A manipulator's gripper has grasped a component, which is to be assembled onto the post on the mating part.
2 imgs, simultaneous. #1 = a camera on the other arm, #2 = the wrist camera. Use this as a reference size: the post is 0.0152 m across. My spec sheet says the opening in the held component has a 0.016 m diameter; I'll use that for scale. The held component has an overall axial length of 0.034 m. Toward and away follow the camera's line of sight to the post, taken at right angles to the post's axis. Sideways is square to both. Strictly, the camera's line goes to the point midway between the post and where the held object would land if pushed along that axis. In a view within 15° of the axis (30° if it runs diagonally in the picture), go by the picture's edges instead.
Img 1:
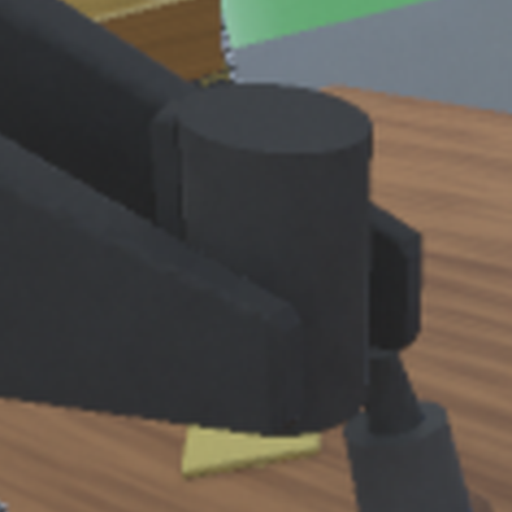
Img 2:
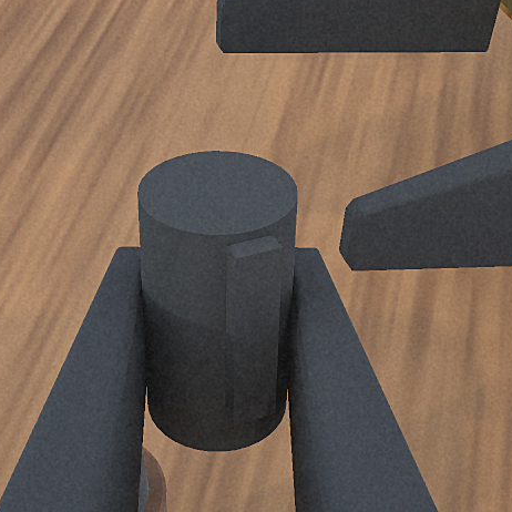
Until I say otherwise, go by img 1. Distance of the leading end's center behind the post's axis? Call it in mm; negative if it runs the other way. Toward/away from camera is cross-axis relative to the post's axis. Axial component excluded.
-12.8
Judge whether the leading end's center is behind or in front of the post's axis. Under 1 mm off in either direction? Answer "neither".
in front
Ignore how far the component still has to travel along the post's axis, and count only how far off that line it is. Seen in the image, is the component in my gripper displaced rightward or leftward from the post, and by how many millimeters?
Leftward, 12.3 mm
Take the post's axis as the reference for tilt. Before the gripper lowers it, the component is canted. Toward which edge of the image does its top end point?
Right
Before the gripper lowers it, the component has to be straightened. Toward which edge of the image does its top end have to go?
Left
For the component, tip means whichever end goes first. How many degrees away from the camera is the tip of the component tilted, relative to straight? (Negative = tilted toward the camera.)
9°
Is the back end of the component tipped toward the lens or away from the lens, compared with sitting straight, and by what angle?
Toward the lens, 9°
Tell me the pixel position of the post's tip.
[379, 351]
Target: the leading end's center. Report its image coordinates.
[282, 394]
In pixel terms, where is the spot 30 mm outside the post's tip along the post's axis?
[327, 122]
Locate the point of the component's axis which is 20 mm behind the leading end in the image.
[279, 240]
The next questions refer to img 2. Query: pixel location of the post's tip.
[89, 404]
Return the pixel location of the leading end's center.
[216, 400]
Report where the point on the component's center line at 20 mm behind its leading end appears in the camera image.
[217, 285]
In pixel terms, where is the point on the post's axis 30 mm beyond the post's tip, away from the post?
[72, 269]
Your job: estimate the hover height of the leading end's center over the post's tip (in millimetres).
2.5
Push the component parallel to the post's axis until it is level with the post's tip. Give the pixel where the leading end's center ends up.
[216, 410]
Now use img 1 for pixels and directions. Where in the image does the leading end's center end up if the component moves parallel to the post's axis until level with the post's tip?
[287, 412]
